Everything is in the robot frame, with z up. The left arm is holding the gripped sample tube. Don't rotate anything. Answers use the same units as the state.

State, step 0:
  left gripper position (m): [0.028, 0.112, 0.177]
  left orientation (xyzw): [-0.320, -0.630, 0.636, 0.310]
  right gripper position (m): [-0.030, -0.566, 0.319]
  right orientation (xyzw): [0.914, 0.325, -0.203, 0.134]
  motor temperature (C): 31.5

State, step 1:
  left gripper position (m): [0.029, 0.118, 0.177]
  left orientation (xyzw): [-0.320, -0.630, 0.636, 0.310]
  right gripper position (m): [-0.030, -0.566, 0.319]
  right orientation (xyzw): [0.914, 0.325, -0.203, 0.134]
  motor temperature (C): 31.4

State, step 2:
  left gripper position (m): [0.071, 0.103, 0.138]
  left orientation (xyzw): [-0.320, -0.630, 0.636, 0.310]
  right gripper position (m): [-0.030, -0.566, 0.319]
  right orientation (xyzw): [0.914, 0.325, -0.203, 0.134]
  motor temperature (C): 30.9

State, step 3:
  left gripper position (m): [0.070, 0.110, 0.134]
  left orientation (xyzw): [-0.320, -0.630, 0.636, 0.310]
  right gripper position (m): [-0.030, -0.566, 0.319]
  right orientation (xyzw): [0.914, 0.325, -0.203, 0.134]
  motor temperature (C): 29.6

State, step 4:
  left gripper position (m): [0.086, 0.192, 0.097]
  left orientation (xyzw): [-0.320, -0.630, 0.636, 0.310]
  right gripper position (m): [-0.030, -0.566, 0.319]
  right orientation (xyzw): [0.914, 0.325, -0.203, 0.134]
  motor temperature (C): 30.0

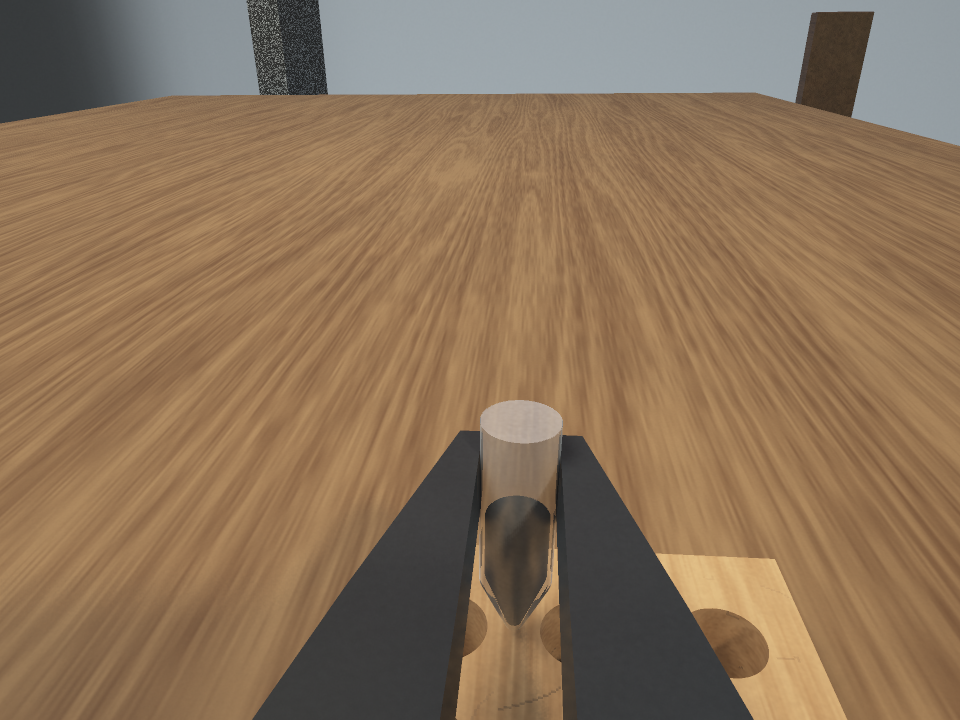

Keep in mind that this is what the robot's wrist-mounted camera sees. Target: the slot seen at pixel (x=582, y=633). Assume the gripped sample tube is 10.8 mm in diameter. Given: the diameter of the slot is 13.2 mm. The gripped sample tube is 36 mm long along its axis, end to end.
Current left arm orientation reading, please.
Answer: [-0.320, -0.630, 0.636, 0.310]
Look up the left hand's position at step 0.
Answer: [0.028, 0.112, 0.177]
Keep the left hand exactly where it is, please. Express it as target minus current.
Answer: [0.000, 0.000, 0.000]
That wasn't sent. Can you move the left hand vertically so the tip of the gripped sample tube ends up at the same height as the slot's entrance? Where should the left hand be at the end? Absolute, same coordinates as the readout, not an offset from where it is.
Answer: [0.086, 0.192, 0.095]
